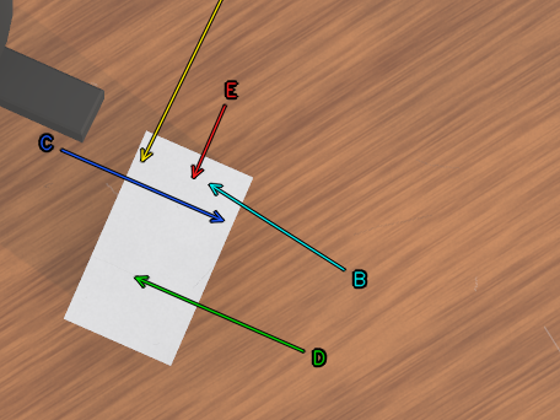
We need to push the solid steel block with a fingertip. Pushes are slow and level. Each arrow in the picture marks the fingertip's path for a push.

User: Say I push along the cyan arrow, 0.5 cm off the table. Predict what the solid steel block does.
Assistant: It slides, and turns counterclockwise by about 45° (seen from above).
